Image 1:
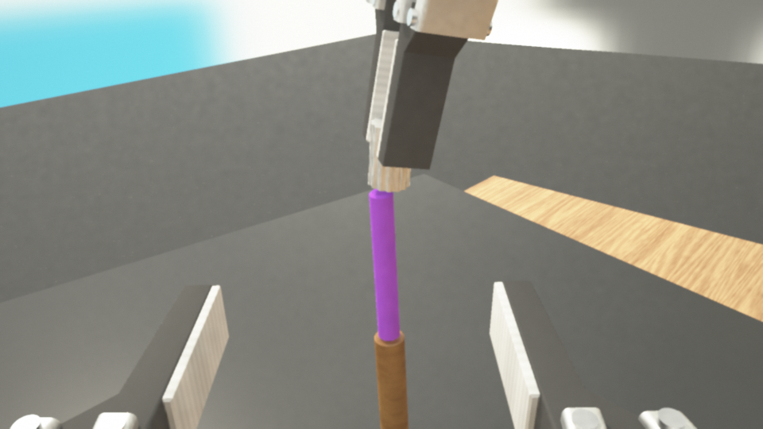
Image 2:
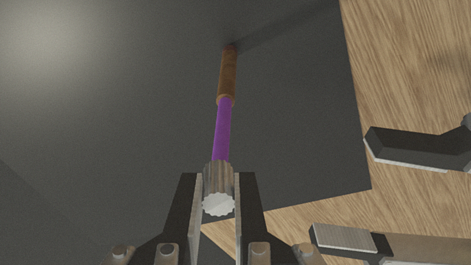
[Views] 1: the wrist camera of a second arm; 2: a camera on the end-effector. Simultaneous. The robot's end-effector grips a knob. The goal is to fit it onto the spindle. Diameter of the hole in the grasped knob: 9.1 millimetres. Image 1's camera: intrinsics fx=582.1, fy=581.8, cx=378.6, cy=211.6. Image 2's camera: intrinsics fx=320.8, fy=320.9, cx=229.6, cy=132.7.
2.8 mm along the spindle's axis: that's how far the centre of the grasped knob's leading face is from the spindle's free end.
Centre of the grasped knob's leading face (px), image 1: (388, 183)
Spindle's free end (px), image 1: (380, 191)
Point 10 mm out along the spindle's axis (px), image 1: (379, 165)
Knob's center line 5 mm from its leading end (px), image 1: (389, 170)
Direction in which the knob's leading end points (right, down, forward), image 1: [-0.05, 0.88, 0.47]
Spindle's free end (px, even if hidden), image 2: (218, 171)
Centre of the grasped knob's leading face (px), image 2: (218, 170)
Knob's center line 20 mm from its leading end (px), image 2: (218, 200)
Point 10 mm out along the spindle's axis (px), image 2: (217, 186)
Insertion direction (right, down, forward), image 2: [0.04, -0.63, 0.78]
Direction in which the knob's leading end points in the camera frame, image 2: [-0.04, -0.56, 0.83]
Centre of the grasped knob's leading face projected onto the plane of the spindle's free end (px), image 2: (218, 166)
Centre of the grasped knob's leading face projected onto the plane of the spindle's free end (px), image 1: (389, 190)
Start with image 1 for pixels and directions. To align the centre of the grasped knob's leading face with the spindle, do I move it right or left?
Left
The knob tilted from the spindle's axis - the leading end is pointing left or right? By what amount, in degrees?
Left, 6°
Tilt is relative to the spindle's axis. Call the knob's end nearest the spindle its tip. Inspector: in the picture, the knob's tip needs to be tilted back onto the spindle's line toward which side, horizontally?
Right
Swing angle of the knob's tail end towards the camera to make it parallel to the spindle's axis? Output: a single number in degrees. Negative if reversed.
-3
